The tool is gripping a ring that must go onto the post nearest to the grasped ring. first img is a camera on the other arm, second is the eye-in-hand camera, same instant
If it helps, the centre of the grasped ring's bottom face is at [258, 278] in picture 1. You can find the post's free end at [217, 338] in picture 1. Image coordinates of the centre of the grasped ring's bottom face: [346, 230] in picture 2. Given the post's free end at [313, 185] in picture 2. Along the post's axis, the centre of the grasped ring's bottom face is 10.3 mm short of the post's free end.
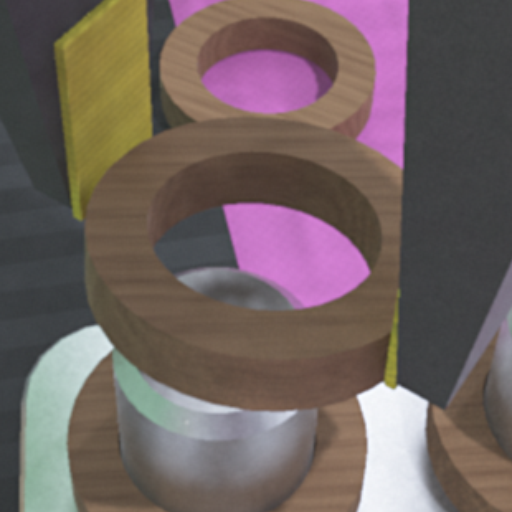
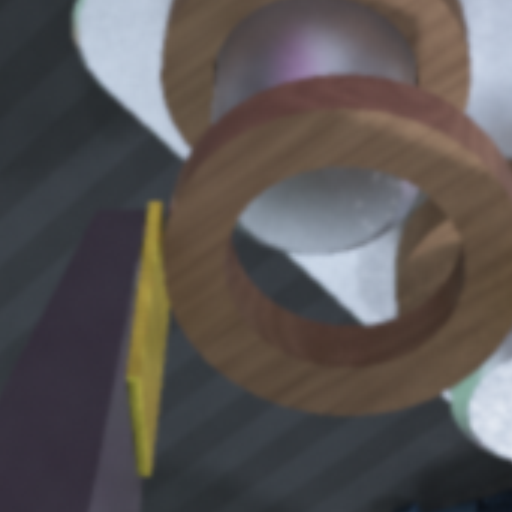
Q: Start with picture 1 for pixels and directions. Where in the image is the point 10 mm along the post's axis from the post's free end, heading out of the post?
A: [217, 280]
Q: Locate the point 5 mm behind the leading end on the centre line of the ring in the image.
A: [262, 242]
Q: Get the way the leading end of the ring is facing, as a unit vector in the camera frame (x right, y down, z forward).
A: [-0.03, 0.79, 0.62]
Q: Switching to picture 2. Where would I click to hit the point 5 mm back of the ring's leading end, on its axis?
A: [345, 258]
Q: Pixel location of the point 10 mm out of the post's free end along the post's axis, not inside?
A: [312, 246]
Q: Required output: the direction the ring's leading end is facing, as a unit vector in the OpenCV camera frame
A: [0.03, -0.55, 0.83]
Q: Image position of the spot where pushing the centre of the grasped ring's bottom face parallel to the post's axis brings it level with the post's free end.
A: [346, 167]
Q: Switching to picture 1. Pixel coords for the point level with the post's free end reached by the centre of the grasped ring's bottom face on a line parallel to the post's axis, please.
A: [256, 338]
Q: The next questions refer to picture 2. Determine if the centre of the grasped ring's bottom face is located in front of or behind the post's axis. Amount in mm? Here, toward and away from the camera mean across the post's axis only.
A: In front, 2.4 mm
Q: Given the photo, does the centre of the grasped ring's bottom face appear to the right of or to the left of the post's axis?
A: Right
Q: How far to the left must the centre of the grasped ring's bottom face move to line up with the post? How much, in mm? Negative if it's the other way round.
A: +3.5
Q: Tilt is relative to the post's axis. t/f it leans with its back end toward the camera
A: true
